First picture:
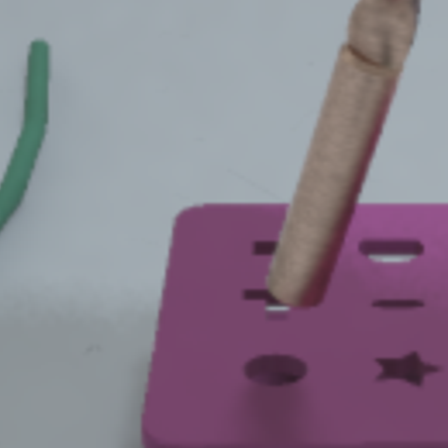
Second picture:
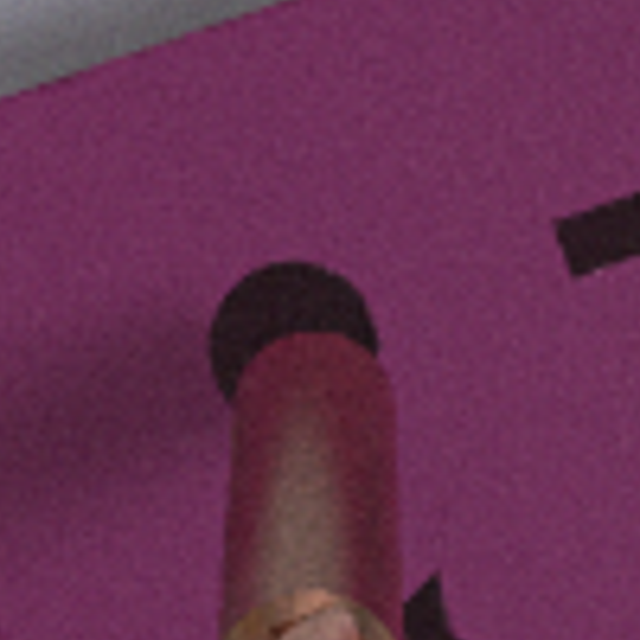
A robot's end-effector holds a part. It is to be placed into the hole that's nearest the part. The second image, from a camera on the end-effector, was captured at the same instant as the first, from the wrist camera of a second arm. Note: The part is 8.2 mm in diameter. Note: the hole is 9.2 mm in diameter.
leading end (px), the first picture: (294, 293)
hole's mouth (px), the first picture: (275, 369)
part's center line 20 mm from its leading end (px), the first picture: (334, 170)
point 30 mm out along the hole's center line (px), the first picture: (271, 166)
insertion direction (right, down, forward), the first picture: [-0.01, 0.84, 0.54]
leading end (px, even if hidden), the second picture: (314, 404)
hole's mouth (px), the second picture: (294, 346)
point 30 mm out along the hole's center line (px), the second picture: (344, 347)
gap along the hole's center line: 12 mm
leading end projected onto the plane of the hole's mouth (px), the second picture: (295, 400)
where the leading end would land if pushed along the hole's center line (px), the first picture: (294, 372)
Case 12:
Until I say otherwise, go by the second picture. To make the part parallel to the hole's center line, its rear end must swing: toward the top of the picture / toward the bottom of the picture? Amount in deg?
18.1 degrees up
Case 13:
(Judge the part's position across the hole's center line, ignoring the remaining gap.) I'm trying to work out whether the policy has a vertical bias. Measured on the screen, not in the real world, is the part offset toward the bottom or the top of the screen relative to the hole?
Bottom
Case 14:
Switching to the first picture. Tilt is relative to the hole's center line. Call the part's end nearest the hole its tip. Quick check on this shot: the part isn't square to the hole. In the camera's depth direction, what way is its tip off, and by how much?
Away from the camera, 11.1°
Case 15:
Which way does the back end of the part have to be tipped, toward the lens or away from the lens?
Away from the lens
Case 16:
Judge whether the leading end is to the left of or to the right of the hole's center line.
right
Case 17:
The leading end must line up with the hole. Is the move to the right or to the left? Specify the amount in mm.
3 mm left
